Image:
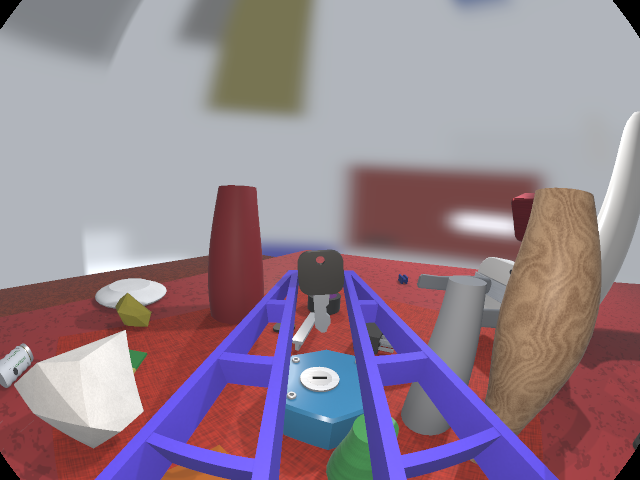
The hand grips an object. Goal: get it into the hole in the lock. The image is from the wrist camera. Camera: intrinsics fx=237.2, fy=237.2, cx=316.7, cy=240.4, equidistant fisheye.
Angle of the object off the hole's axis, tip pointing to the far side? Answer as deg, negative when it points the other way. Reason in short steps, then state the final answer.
Tip at [323, 331]
30 mm back along its center line: [320, 273]
If it were straight, that would be at [327, 272]
The difference has a component of 1.4 px to the near side
At about 0.54 px/mm, that's 1.4 / 0.54 = 2.6 mm
Its back end leans asin(2.6 / 30) = 5° that way, so its tip points to the far side
Answer: 5
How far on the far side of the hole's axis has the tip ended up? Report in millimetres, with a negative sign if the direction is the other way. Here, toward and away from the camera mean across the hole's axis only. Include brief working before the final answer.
Tip at [323, 331], hole at [319, 377]
Gap along the axis ≈ 33.0 mm
Pushed straight in, it lands at [319, 381]
Its miss has a component of 4.1 px to the near side
Scale that way ≈ 1.1 px/mm
Offset = 4.1 / 1.1 = 3.7 mm
Answer: -3.7
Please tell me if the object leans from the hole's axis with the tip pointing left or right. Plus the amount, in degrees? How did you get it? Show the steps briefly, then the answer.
Tip at [323, 331]
30 mm back along its center line: [320, 273]
If it were straight, that would be at [327, 272]
The difference has a component of 6.5 px left
At about 2.24 px/mm, that's 6.5 / 2.24 = 2.9 mm
Its back end leans asin(2.9 / 30) = 6° that way, so its tip points right
Answer: right, 6°
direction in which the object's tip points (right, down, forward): [0.05, 0.98, 0.19]
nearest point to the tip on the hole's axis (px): [323, 327]
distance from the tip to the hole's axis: 3.7 mm
